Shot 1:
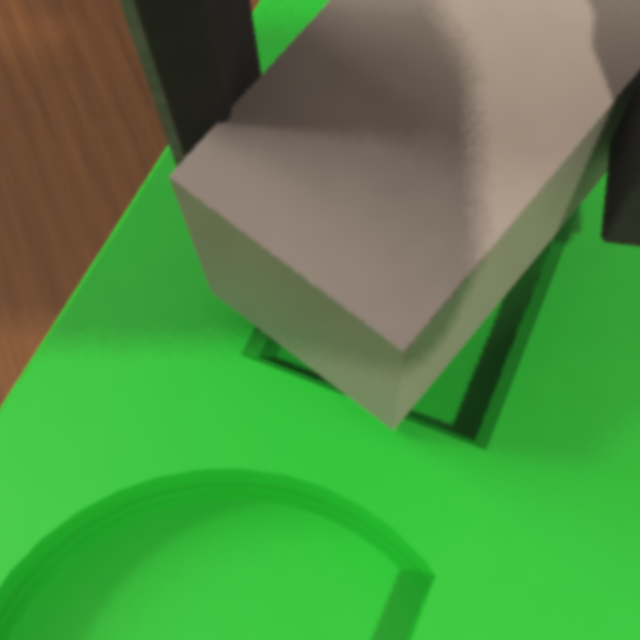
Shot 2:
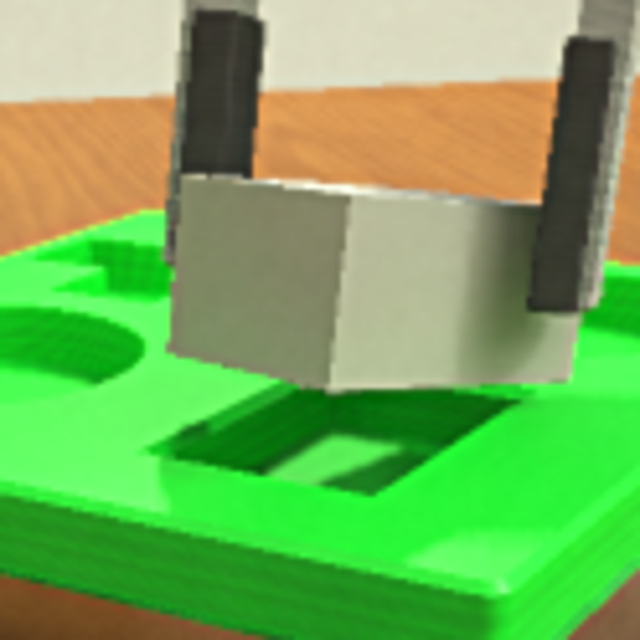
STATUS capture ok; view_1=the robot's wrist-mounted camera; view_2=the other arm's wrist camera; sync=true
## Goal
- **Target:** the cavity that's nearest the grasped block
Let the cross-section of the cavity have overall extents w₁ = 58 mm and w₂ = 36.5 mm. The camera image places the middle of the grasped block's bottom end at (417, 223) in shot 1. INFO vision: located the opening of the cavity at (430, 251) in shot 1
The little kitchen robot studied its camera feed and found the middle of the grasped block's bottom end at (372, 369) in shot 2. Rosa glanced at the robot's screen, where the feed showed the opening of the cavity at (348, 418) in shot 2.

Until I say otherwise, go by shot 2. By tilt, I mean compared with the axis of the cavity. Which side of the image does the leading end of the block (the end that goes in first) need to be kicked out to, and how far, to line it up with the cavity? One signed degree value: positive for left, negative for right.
-5.0°
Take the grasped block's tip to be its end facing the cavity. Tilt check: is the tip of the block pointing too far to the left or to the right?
left
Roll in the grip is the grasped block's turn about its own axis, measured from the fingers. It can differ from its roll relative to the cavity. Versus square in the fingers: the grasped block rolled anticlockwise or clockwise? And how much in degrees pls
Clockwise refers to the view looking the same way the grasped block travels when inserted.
Clockwise, 30.7°
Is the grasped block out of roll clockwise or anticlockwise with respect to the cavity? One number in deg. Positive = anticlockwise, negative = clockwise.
-16.6
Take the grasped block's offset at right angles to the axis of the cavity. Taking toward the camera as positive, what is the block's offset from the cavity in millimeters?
-1.4 mm
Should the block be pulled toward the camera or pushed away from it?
pulled
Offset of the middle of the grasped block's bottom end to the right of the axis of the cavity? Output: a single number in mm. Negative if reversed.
3.6
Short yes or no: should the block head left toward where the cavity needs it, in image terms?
Yes
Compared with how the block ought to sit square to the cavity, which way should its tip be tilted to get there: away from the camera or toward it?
Away from the camera
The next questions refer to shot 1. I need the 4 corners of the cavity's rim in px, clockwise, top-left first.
(390, 95), (584, 164), (478, 434), (257, 349)
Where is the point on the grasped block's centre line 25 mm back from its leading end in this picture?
(432, 105)
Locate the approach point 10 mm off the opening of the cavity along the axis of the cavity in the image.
(441, 205)
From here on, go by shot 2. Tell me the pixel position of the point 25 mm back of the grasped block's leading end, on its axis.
(391, 209)
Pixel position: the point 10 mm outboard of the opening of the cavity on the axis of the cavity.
(349, 358)
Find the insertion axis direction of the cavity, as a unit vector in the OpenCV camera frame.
[0.02, 0.90, 0.43]
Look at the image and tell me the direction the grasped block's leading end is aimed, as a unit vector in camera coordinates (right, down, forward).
[-0.09, 0.95, 0.29]
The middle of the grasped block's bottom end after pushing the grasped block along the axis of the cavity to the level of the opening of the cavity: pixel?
(370, 416)
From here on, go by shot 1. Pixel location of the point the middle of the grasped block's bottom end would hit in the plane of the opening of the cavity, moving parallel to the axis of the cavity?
(410, 258)
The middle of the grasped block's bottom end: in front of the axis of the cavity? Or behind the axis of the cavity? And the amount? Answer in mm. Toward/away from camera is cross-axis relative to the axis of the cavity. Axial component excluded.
In front, 2.4 mm
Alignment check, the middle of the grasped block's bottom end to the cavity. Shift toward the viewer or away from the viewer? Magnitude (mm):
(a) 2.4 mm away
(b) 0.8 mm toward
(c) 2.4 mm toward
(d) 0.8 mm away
a
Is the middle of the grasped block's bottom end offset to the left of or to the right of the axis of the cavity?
Left
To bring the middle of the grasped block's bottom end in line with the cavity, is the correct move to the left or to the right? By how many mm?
Right, 3.0 mm
